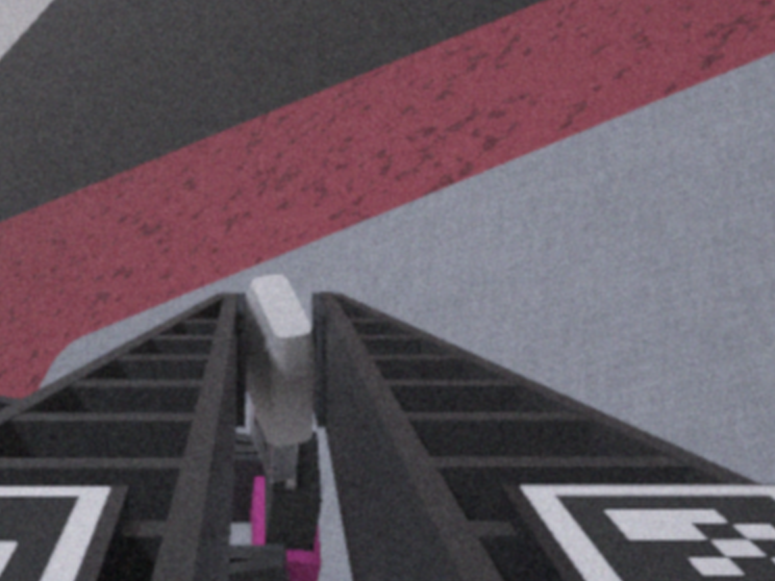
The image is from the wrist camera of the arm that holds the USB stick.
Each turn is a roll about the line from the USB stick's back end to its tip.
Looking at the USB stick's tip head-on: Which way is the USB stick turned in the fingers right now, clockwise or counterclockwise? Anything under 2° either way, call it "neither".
Clockwise
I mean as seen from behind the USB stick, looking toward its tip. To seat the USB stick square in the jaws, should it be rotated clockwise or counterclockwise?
Clockwise
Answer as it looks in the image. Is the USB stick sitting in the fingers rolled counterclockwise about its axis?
Yes
